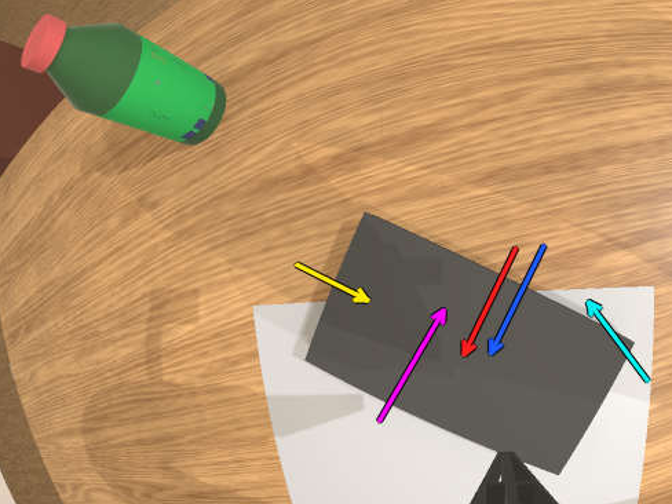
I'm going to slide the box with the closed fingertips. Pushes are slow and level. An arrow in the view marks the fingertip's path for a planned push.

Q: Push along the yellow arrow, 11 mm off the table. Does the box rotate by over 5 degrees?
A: No
